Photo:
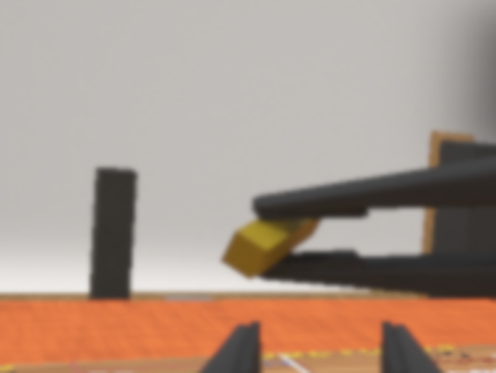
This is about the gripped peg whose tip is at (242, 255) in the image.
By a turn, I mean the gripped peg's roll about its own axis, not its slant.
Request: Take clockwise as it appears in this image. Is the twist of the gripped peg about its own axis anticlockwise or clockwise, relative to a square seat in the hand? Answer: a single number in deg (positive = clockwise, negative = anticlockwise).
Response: +26.3

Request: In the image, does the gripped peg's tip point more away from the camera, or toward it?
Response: Toward

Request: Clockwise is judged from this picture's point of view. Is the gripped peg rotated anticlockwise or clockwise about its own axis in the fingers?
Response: Clockwise

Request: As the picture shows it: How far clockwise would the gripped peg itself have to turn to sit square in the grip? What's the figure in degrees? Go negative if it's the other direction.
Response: -26.3
